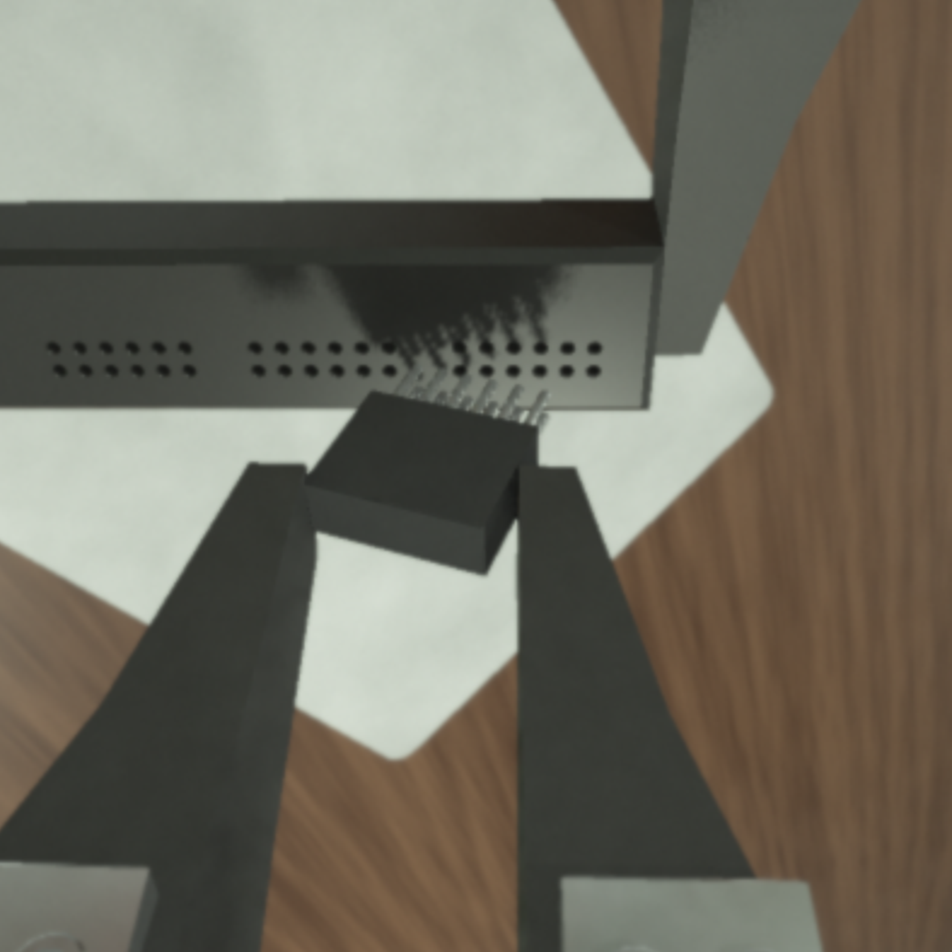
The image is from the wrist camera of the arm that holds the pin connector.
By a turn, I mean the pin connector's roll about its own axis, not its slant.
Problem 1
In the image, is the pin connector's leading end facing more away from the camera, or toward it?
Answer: Away

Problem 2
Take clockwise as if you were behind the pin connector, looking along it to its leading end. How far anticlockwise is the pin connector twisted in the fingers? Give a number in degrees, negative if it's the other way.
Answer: 2

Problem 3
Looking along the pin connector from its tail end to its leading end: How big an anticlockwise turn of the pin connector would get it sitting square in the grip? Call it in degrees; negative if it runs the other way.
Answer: -2
